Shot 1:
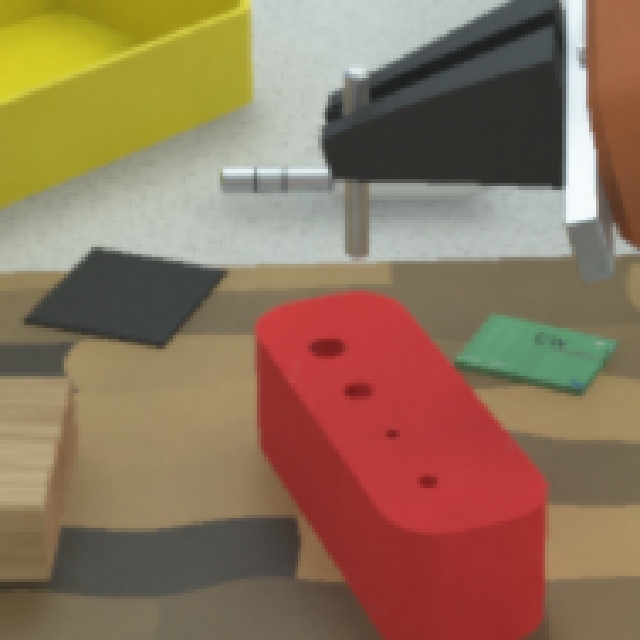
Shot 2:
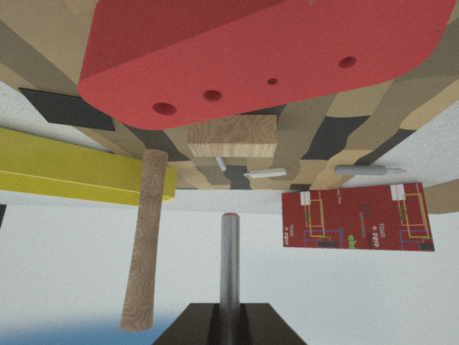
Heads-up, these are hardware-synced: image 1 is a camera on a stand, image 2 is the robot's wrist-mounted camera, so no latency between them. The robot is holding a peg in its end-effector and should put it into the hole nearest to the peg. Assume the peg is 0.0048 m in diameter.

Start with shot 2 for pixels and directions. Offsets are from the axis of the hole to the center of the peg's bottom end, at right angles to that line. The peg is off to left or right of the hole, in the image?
Right
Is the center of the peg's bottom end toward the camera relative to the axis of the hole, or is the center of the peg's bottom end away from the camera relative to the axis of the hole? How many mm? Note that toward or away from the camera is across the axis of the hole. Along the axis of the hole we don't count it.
toward, 1 mm
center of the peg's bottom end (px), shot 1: (357, 255)
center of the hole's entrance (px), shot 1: (359, 389)
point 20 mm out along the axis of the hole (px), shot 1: (358, 305)
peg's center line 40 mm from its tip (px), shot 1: (356, 73)
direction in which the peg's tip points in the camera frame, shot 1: [-0.01, 0.89, 0.46]
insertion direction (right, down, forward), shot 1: [-0.01, 0.90, 0.44]
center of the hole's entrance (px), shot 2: (213, 96)
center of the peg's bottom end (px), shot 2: (230, 213)
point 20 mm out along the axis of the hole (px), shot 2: (210, 159)
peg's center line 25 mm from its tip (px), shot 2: (229, 320)
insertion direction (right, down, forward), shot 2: [0.03, -0.96, 0.28]
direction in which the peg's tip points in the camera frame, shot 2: [0.01, -0.96, 0.28]
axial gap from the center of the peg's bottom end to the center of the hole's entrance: 35 mm
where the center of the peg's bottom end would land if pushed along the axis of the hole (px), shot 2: (233, 96)
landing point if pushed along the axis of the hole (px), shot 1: (359, 405)
